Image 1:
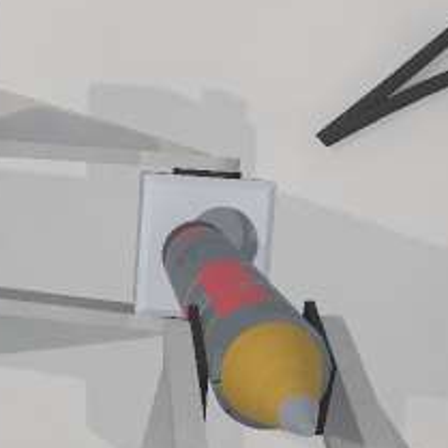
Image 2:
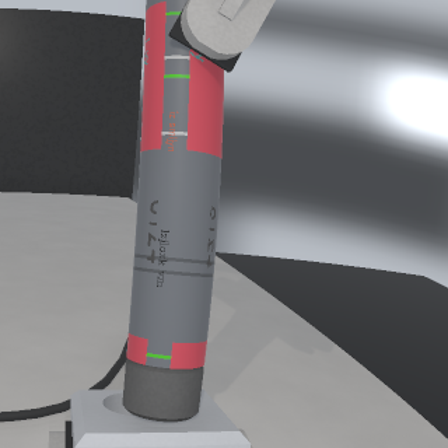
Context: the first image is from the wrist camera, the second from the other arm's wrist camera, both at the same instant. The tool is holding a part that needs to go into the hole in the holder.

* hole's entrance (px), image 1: (222, 243)
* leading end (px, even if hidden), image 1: (195, 253)
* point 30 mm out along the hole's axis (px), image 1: (241, 258)
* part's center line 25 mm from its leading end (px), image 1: (208, 273)
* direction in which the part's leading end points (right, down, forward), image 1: [-0.03, -0.15, 0.99]
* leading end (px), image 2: (160, 410)
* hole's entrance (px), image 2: (141, 403)
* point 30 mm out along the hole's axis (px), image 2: (146, 273)
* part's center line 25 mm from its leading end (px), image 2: (171, 297)
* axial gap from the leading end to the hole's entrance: 0.6 mm
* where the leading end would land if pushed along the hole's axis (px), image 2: (159, 413)
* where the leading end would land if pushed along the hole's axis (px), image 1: (195, 253)
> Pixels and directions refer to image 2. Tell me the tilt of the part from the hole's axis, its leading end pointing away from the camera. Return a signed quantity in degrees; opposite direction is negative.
-1
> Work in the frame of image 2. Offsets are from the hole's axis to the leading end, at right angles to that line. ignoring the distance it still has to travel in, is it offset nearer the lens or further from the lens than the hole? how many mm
nearer the lens, 6.1 mm
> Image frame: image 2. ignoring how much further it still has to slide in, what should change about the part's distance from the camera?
make it farther
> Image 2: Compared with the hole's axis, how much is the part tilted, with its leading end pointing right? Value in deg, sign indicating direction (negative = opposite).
-3
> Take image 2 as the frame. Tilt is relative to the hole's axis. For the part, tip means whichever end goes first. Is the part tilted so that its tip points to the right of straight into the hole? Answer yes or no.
no
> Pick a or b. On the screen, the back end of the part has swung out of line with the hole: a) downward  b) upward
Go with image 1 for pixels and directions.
a
